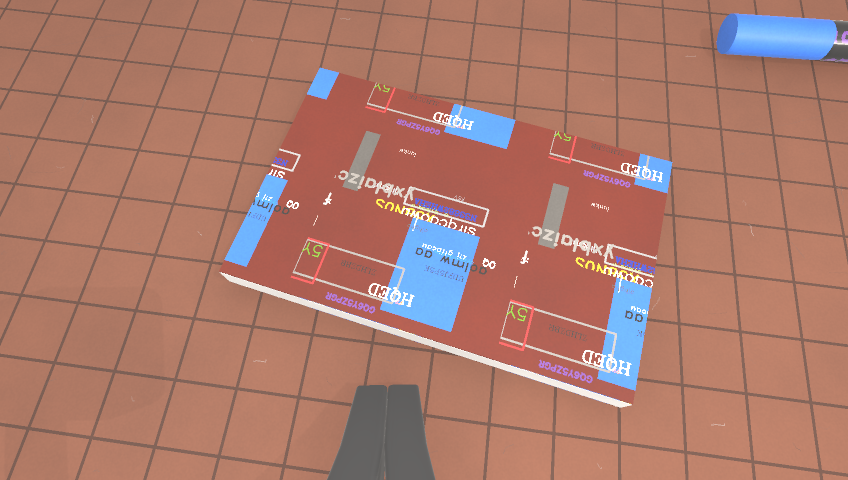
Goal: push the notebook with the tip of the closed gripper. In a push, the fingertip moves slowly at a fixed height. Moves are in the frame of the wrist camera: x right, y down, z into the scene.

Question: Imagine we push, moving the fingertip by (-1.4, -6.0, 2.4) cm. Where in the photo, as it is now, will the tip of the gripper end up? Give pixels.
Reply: (355, 218)

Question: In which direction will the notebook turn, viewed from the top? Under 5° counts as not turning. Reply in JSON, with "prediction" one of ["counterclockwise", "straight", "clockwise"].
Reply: {"prediction": "clockwise"}
